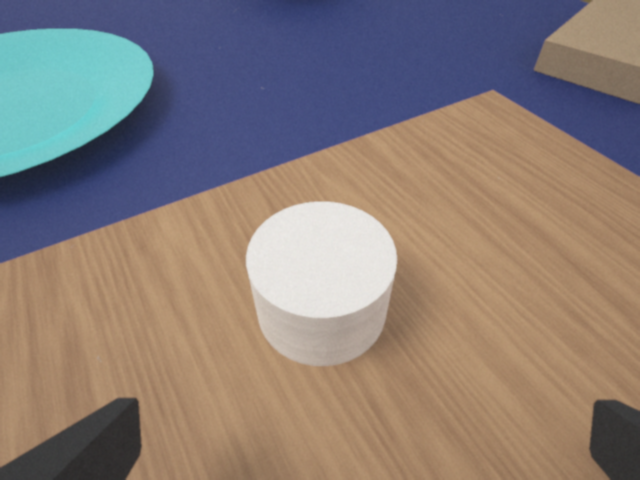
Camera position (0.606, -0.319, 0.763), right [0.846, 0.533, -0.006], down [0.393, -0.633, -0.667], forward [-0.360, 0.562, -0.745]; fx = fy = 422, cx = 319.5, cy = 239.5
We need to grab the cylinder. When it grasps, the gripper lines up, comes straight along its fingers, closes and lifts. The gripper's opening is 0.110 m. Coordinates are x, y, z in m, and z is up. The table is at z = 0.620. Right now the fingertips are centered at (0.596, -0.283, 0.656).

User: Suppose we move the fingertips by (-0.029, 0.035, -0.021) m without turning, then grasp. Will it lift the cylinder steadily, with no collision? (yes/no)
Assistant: yes

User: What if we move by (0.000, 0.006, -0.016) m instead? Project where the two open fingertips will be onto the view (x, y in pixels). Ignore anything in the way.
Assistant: (175, 423) and (568, 425)
